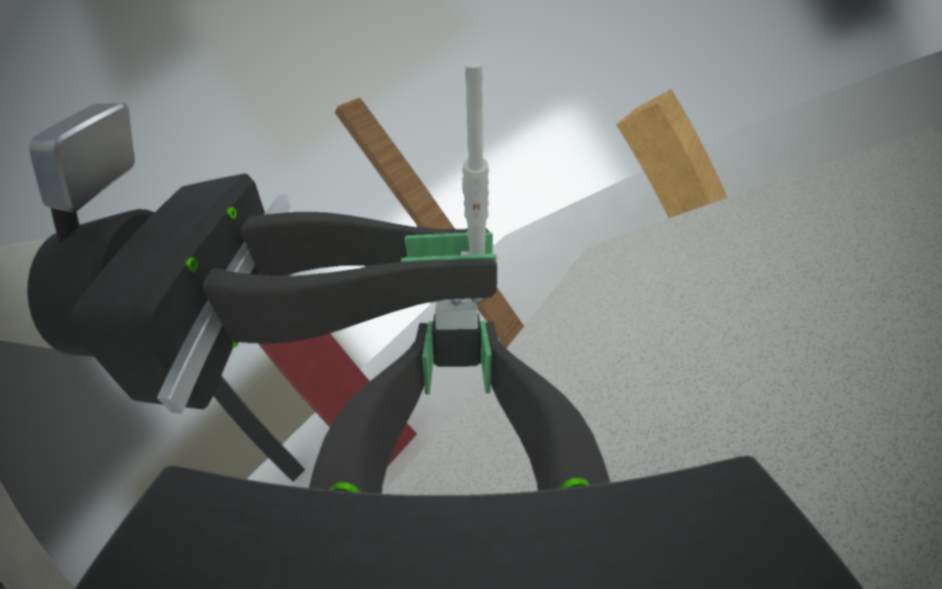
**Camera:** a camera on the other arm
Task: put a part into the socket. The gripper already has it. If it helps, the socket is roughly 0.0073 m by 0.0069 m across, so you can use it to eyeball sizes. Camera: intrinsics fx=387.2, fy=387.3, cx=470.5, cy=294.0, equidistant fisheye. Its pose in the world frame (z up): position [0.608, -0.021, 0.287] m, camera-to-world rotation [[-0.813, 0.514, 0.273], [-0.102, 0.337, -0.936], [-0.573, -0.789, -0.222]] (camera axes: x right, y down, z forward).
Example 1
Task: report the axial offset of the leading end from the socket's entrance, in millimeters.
1
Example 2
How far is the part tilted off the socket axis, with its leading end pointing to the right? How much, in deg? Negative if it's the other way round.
2
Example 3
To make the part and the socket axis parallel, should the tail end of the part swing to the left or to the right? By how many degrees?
2° right
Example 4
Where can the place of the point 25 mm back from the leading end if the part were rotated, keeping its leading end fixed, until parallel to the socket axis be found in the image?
(478, 237)
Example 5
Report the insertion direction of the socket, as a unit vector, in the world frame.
[0.58, -0.04, -0.81]
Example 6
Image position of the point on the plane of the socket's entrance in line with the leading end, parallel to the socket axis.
(477, 302)
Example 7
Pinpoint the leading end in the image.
(477, 300)
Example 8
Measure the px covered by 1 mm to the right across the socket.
2.6
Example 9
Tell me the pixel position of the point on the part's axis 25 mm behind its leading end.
(476, 247)
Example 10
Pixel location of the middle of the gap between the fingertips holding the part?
(494, 261)
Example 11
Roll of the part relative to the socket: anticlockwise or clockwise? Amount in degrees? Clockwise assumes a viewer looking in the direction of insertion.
Unclear from this view: somewhere between 13° clockwise and 16° anticlockwise. A closer look or another angle would help.
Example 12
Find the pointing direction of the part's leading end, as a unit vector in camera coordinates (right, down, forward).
[0.02, 0.74, 0.67]
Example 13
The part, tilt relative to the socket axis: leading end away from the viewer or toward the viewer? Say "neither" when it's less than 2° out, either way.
Away
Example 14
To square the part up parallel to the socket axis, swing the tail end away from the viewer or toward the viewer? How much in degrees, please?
20° away
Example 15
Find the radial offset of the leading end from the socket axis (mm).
8
